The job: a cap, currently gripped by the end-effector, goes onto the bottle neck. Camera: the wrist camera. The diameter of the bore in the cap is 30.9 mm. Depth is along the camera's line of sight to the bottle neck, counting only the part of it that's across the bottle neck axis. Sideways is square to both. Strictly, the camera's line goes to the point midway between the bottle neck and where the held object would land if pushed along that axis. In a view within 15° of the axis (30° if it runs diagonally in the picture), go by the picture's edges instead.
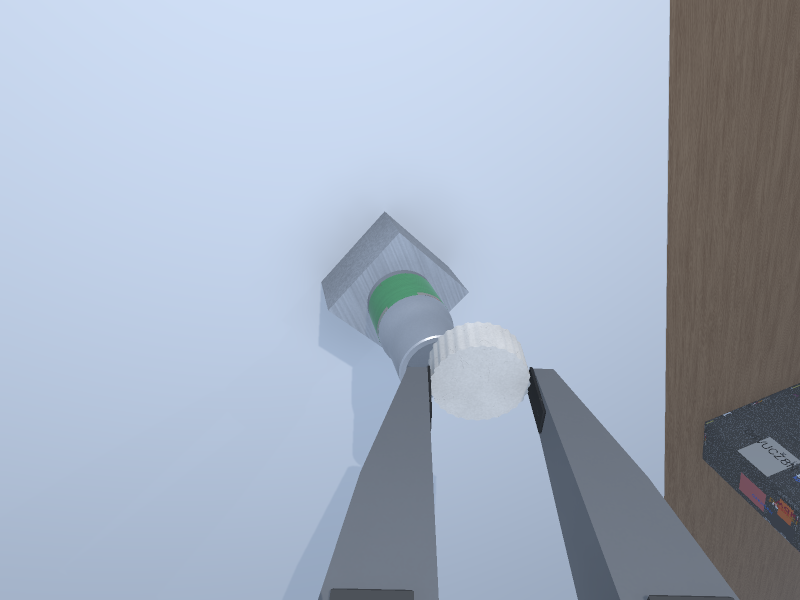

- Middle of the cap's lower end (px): [475, 359]
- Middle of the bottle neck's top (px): [435, 368]
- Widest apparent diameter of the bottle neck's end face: 72 px
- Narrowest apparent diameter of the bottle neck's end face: 56 px
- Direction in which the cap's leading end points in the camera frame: [0.02, -0.54, 0.84]
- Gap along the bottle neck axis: 12 mm
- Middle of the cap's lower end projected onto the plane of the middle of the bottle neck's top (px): [464, 343]
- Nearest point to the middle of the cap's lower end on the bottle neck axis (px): [445, 386]
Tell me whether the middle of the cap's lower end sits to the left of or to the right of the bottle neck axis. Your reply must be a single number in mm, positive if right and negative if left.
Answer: 15
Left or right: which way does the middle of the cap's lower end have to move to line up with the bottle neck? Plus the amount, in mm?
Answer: 15 mm left
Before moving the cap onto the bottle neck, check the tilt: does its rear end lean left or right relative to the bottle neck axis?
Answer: Left
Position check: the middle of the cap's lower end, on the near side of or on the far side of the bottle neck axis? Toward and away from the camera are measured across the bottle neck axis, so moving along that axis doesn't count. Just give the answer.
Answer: Near side
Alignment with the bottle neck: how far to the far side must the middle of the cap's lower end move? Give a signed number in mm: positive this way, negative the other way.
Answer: 4
